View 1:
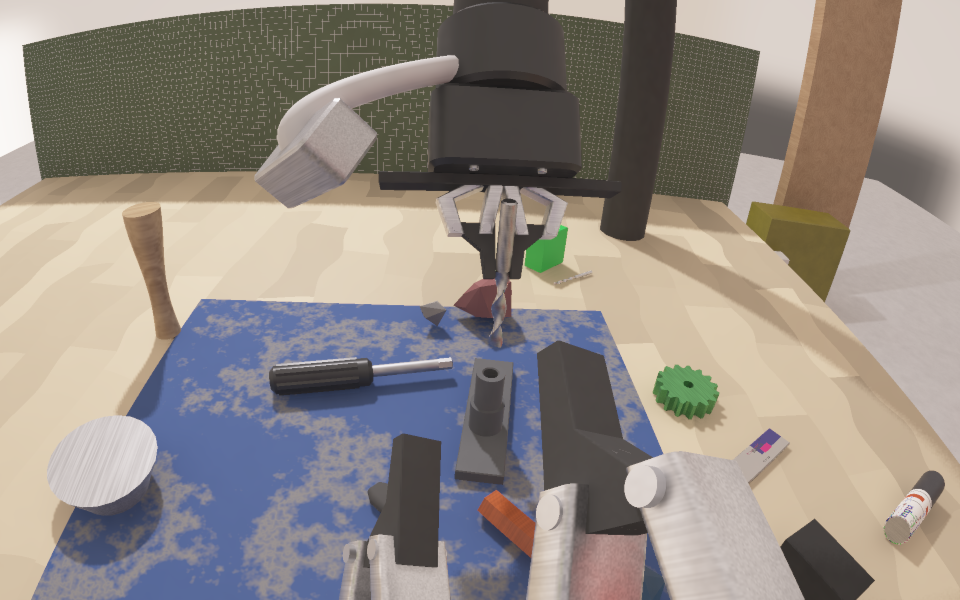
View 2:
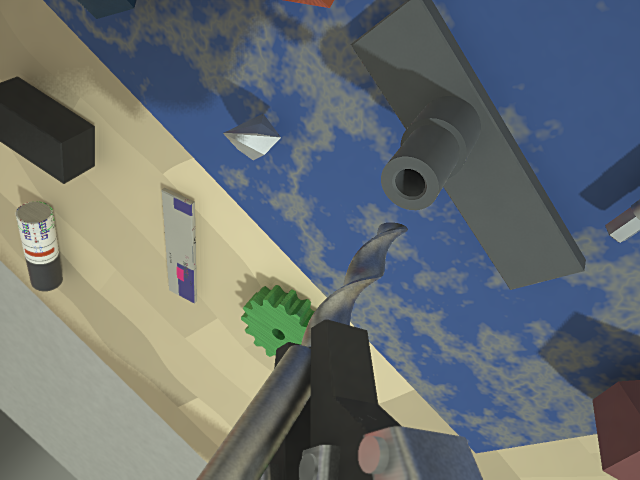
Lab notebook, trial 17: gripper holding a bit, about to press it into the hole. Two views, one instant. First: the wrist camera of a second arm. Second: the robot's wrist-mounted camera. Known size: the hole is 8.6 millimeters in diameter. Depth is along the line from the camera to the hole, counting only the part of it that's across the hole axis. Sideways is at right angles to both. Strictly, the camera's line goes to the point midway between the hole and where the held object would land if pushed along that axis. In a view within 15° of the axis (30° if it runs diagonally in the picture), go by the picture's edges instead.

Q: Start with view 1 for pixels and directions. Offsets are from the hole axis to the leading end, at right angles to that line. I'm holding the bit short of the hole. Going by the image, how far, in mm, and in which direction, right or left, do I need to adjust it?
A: 0.7 mm, left
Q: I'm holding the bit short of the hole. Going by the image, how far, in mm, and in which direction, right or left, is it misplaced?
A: 0.7 mm, right
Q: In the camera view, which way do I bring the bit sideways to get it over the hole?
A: To the left
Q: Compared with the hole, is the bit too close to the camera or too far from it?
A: Too far
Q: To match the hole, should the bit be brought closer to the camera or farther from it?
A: Closer
